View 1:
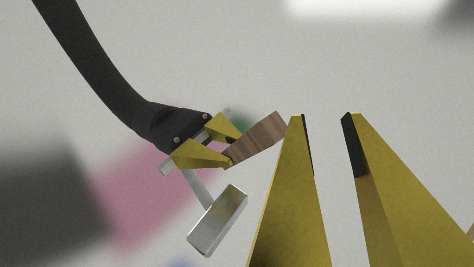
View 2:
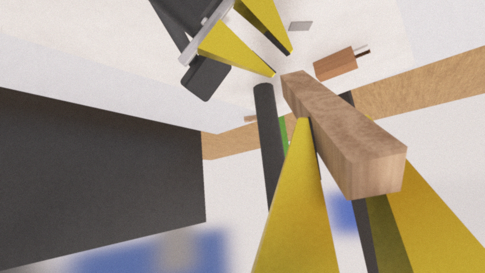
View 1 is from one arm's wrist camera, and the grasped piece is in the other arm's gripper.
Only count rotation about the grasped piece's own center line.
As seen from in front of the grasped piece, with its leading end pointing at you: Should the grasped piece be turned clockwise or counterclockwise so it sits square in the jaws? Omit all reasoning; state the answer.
counterclockwise
